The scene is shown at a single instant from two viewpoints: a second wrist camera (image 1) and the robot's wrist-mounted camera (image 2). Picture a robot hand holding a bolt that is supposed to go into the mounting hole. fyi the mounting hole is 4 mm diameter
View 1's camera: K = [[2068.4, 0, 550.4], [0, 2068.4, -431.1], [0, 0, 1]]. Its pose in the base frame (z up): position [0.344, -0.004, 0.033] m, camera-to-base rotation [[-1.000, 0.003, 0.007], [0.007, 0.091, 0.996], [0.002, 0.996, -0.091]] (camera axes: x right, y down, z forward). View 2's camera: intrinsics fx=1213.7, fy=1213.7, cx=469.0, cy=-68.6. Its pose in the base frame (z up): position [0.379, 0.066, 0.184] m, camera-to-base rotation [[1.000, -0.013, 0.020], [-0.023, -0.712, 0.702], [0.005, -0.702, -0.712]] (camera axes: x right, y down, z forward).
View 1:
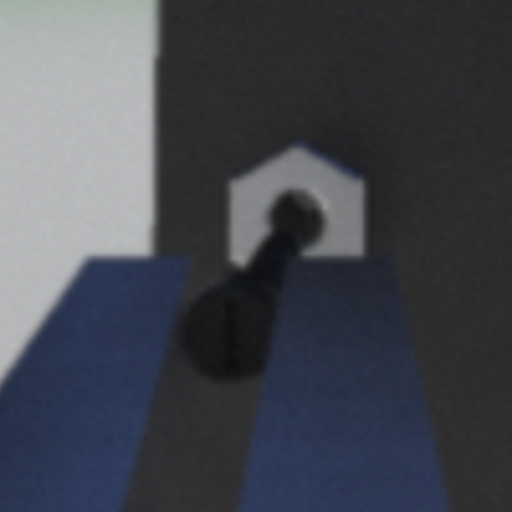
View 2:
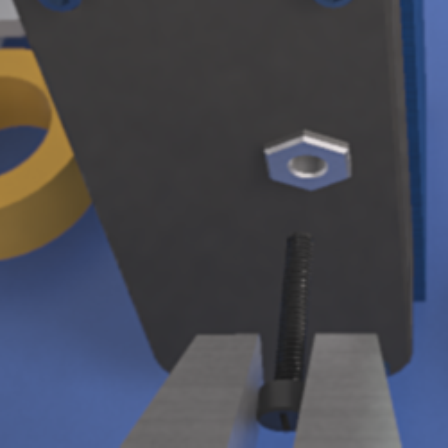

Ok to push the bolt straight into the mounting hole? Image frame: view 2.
Yes. It's lined up and straight, so guide it straight in.
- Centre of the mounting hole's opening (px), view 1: [296, 218]
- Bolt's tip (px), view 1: [280, 251]
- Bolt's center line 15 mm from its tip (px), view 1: [245, 311]
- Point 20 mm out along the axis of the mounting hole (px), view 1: [253, 291]
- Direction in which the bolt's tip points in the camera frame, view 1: [0.01, 0.09, 1.00]
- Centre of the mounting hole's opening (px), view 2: [307, 166]
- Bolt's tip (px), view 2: [300, 237]
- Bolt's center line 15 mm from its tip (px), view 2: [289, 370]
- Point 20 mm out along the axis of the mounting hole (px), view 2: [294, 330]
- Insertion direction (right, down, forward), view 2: [-0.02, -0.71, 0.70]
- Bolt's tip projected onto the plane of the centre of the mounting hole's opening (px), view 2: [306, 166]
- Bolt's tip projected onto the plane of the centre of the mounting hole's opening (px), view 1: [298, 220]
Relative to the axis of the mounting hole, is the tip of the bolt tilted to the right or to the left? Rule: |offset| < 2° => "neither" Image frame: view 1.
neither
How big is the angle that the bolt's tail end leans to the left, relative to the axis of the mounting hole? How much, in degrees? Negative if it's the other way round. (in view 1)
0
